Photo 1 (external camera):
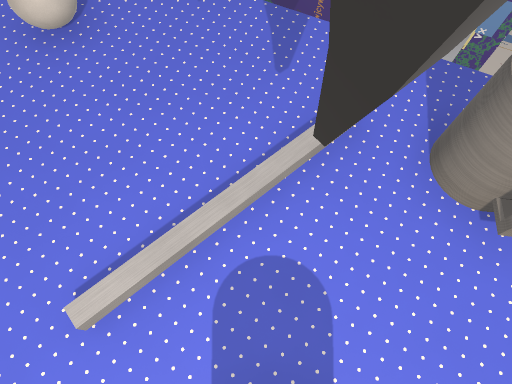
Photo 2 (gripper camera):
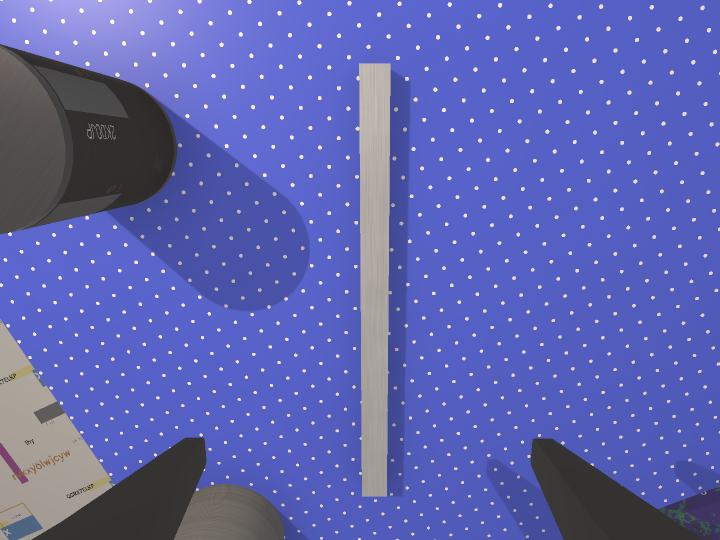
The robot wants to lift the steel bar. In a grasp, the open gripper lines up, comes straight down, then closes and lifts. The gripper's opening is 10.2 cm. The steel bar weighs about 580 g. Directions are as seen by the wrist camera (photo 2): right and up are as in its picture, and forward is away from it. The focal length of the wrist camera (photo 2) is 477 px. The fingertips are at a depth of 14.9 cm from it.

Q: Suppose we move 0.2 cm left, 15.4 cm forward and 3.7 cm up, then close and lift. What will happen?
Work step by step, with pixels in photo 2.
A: Open fingertips: [279, 301] and [440, 300]
Their height above the table: 0.6 cm
Way in: clear.
The fingers overlap it by 1.0 cm from their tips.
Width at the pads: 1.6 cm
Once gripped, the pads press on it head-on.
Weight: about 580 g
Center of mass: [374, 300], 0.0 cm horizontally from the middle of where it's gripped
The pads can hold that.
Answer: It's held firmly, and lifts cleanly.
